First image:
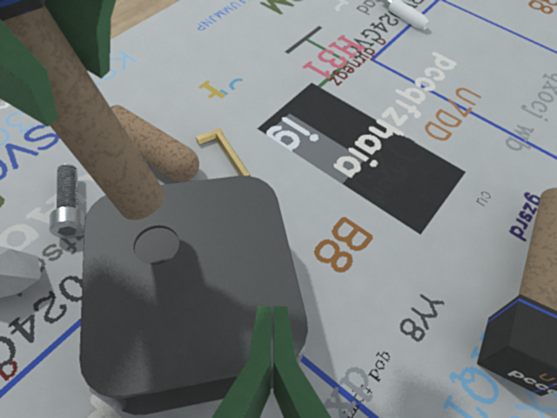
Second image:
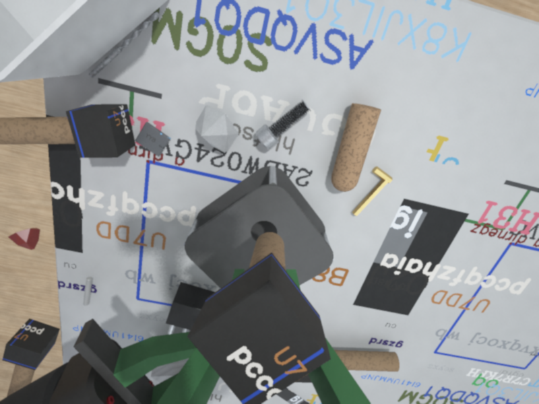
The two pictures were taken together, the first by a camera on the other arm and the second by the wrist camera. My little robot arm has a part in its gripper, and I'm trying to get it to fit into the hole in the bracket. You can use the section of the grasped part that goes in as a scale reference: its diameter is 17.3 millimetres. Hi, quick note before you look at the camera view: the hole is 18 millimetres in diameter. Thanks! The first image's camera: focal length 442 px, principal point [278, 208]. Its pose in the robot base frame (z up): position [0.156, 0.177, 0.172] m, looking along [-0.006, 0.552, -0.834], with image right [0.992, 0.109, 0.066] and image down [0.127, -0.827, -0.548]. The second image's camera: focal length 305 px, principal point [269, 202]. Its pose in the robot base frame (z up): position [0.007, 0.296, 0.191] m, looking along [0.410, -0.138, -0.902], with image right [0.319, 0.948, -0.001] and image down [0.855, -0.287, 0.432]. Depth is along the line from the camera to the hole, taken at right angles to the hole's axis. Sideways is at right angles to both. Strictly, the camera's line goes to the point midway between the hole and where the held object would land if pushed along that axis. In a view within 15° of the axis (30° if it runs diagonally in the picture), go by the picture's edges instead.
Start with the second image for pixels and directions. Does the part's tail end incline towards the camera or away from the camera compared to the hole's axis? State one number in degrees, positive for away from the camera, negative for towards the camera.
-17
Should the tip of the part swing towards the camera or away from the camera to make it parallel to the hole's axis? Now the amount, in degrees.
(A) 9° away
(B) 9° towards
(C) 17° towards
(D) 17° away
C
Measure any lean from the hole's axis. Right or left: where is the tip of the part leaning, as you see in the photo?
right
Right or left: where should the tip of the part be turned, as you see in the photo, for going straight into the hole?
left
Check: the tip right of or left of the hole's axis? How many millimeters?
Right, 4 mm
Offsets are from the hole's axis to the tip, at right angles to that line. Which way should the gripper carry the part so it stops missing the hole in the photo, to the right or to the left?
It should carry it to the left.
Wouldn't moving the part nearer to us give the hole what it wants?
No
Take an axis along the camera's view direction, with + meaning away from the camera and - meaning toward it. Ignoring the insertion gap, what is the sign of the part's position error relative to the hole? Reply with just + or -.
-
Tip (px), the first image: [142, 201]
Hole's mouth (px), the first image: [156, 244]
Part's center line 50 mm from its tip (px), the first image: [60, 88]
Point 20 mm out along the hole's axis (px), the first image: [147, 217]
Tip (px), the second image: [269, 246]
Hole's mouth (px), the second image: [263, 232]
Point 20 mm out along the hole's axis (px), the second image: [263, 249]
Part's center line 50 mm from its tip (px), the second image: [266, 278]
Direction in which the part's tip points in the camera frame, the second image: [0.03, -0.14, 0.99]
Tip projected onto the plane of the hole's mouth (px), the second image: [269, 226]
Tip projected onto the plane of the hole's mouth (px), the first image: [153, 232]
